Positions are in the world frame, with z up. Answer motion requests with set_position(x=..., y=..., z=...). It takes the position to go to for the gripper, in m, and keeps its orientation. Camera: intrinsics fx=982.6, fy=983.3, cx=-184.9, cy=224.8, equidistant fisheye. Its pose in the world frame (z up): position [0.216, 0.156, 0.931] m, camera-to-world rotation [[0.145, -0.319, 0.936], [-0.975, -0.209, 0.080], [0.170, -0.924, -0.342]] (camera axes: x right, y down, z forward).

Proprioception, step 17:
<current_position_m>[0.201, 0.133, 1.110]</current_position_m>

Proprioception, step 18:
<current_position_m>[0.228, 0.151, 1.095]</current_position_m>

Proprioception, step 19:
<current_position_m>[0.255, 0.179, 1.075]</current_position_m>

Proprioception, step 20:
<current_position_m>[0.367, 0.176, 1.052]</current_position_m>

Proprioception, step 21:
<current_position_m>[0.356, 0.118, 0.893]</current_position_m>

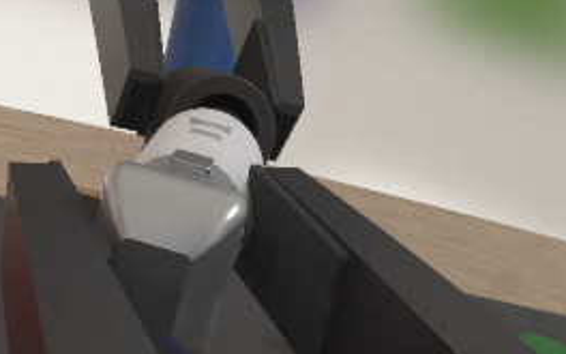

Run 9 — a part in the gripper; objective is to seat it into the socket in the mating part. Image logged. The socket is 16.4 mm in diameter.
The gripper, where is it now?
[0.356, 0.118, 0.893]
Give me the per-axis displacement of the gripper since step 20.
[-0.011, -0.058, -0.159]
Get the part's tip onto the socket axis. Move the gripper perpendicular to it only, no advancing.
set_position(x=0.356, y=0.115, z=0.894)
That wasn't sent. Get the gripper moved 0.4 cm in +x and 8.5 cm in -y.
set_position(x=0.360, y=0.033, z=0.893)
